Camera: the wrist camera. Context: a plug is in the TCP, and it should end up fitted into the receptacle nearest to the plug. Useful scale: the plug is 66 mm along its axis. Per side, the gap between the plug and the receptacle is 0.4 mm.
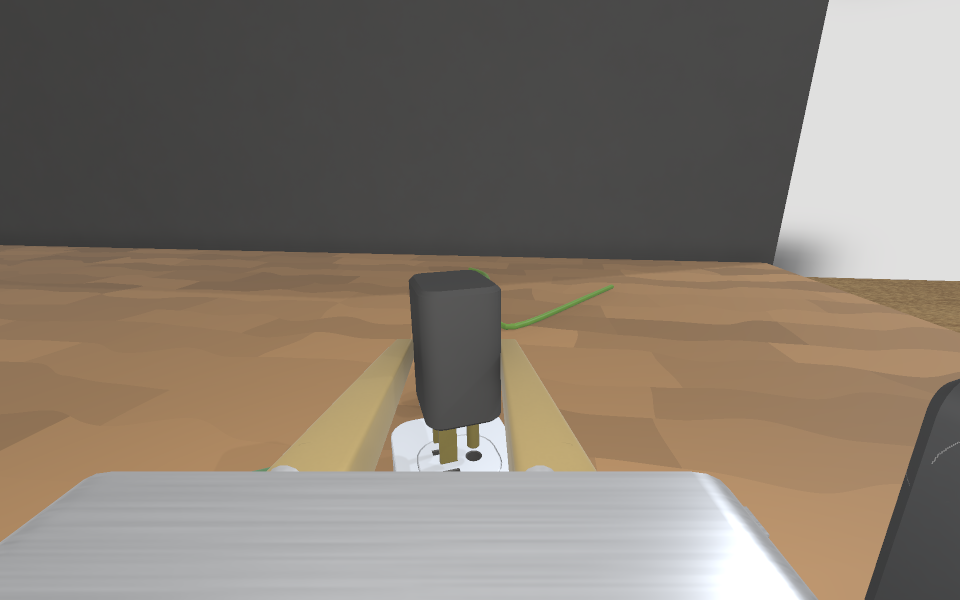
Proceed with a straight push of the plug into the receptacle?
Yes. It's lined up and straight, so guide it straight in.
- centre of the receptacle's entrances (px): (459, 458)
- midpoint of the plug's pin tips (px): (458, 448)
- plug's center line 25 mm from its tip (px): (456, 389)
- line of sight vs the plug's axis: 54°
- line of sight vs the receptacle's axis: 52°
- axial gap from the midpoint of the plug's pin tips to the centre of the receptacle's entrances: 4.6 mm
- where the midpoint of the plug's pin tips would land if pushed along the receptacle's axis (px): (458, 458)
